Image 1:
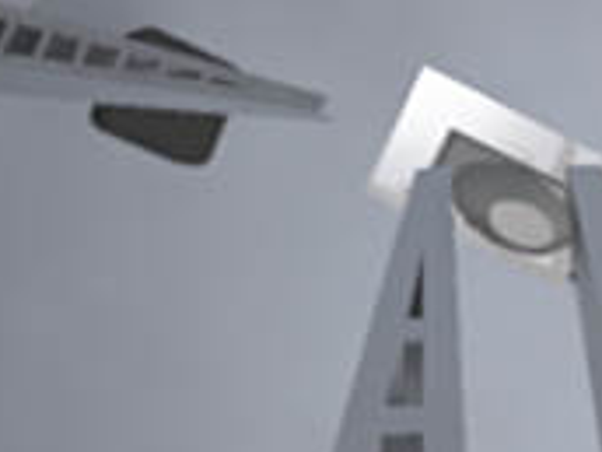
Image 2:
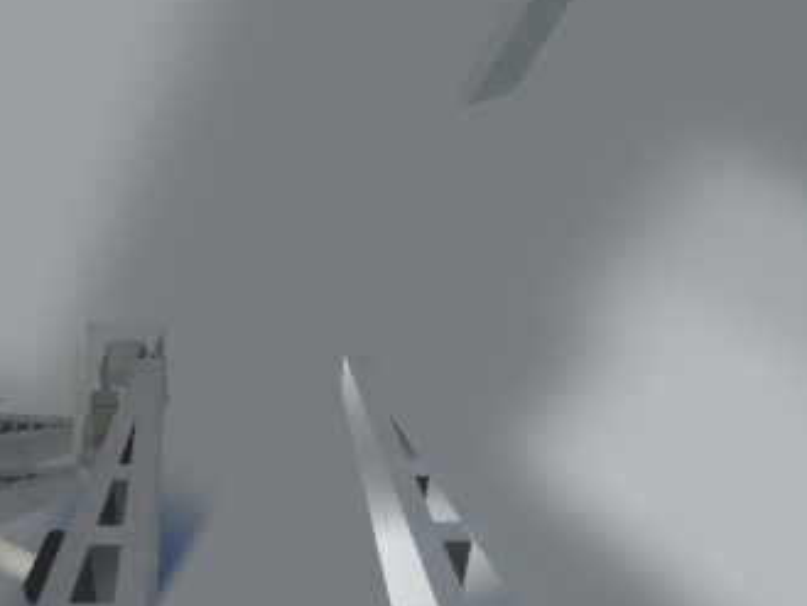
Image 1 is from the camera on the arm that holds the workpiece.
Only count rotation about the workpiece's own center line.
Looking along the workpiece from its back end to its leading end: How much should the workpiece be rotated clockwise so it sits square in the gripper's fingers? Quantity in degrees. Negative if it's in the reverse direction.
-27

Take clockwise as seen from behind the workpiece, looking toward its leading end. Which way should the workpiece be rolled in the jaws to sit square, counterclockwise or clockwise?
counterclockwise

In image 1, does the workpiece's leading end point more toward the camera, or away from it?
away
